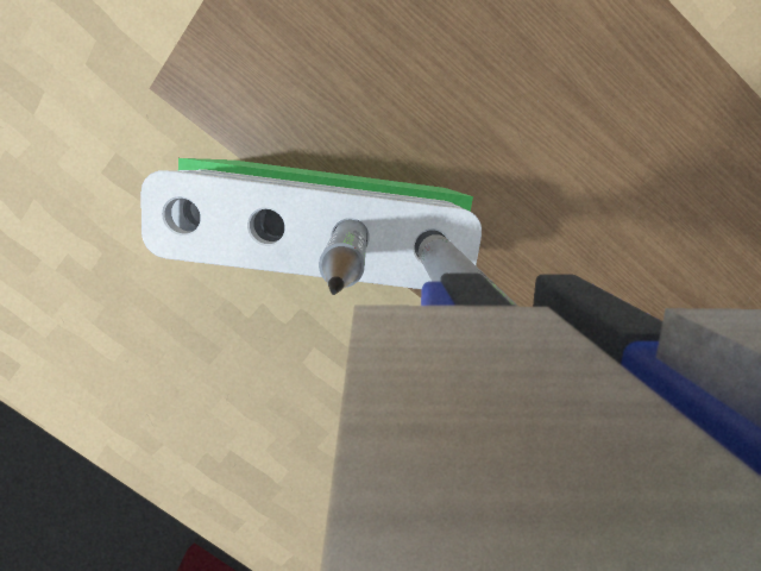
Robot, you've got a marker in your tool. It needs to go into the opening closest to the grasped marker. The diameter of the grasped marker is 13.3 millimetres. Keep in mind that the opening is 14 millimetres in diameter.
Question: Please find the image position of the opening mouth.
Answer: [431, 247]

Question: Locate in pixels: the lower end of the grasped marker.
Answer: [435, 251]

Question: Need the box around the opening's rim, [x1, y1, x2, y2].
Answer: [414, 230, 449, 264]

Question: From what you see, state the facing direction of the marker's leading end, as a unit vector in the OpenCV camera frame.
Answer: [-0.02, -0.26, 0.97]

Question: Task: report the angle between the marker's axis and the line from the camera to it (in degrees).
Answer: 14

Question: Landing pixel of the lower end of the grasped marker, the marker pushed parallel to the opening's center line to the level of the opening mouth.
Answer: [432, 247]

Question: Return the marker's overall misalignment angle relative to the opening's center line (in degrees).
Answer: 0
